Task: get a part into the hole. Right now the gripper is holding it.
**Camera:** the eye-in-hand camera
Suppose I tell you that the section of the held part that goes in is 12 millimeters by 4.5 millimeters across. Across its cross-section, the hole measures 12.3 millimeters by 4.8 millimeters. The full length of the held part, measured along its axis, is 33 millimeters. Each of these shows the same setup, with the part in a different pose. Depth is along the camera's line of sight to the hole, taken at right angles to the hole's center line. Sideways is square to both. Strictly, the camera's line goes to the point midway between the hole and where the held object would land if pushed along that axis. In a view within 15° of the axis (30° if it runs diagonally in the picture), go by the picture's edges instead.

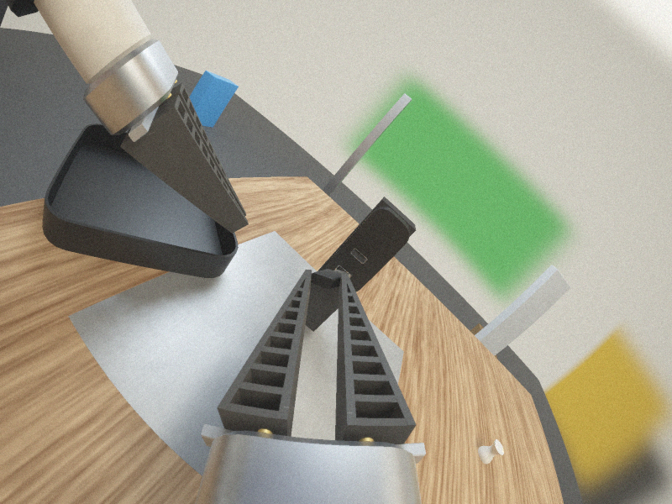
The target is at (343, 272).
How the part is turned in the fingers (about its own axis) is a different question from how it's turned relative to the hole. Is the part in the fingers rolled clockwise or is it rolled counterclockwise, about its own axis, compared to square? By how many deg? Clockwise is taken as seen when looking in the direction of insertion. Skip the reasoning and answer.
clockwise, 5°

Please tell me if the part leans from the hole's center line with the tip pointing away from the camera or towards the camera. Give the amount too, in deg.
away, 4°

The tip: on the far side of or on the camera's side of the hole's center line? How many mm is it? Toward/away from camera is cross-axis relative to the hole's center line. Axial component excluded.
camera's side, 2.2 mm

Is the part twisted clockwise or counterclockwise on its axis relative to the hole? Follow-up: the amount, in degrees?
counterclockwise, 32°
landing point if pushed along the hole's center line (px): (345, 270)

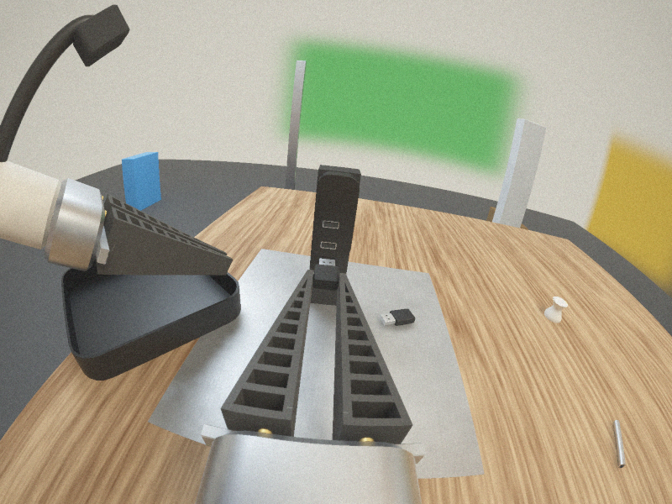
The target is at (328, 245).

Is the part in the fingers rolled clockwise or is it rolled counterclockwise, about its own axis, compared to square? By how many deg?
0°

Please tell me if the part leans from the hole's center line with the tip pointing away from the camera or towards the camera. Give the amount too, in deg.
0°

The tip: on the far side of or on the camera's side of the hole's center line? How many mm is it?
0.0 mm

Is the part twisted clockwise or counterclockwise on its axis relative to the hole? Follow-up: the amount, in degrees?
0°
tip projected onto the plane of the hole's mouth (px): (328, 245)

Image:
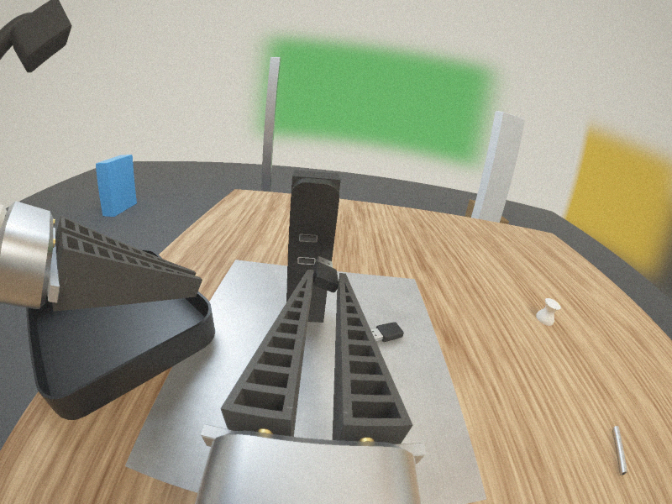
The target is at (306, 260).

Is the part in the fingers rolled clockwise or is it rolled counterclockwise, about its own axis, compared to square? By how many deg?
clockwise, 22°

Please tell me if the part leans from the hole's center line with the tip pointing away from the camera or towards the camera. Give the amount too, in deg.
0°

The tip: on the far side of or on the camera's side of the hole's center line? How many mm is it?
far side, 0.1 mm

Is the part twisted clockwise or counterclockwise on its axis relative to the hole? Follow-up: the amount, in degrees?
clockwise, 22°
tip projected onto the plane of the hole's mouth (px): (324, 260)
